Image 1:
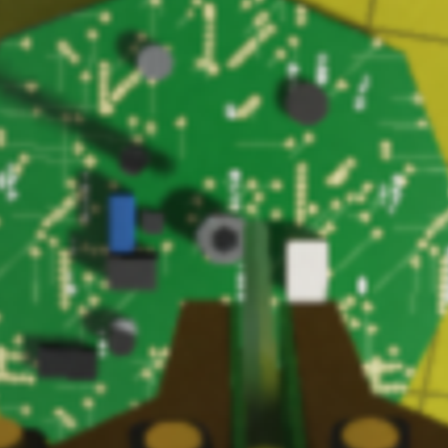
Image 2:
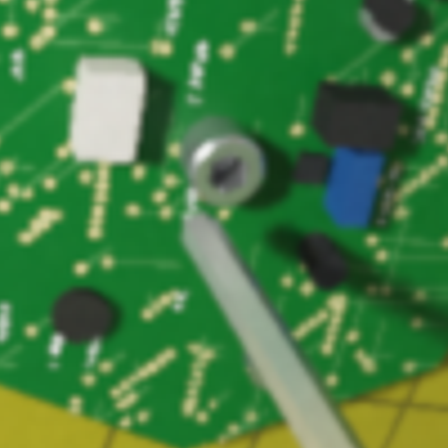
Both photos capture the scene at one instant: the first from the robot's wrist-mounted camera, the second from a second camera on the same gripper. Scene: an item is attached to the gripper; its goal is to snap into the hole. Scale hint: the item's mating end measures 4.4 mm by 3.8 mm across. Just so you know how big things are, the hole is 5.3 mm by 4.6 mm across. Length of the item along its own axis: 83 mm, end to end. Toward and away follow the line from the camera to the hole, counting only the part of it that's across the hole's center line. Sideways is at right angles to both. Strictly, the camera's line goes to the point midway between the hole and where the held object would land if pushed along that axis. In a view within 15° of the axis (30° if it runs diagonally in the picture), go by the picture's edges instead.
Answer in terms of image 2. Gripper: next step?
Swing the item's back end 4° left and 3° away from the camera, pivoting on its tip. Shift the item 6 mm right. Then guide it straight in.
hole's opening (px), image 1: (224, 239)
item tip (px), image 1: (254, 230)
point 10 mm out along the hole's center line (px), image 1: (225, 254)
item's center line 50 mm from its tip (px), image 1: (259, 351)
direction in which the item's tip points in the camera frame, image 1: [-0.03, -0.04, 1.00]
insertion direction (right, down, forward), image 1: [-0.06, 0.03, 1.00]
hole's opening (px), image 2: (228, 174)
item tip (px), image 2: (199, 229)
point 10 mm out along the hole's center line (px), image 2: (252, 216)
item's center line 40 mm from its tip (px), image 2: (327, 438)
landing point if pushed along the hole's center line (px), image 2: (184, 198)
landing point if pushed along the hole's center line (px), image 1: (253, 221)
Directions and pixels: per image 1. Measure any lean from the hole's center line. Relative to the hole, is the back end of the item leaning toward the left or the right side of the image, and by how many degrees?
Toward the left side, 2 degrees
